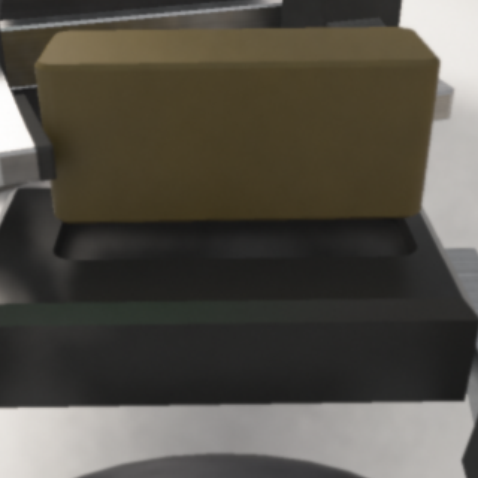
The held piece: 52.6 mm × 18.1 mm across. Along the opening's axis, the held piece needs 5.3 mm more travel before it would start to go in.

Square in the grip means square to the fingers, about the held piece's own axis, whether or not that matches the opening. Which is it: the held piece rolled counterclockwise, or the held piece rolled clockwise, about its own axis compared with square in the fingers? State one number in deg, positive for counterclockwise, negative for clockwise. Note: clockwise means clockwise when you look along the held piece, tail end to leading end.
-20
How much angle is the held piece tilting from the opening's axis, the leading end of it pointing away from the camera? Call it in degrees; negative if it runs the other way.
0
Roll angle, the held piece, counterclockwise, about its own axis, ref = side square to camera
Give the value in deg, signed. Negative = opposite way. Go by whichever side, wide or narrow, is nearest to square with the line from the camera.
2
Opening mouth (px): (234, 227)
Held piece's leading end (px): (237, 195)
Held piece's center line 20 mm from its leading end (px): (236, 62)
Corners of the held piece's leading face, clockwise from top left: (74, 175), (395, 170), (419, 217), (57, 223)
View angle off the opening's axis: 62°
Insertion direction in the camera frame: [0.00, 0.85, 0.52]
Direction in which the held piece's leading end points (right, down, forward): [0.01, 0.85, 0.52]
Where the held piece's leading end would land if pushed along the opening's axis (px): (236, 226)
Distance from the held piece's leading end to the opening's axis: 0 mm
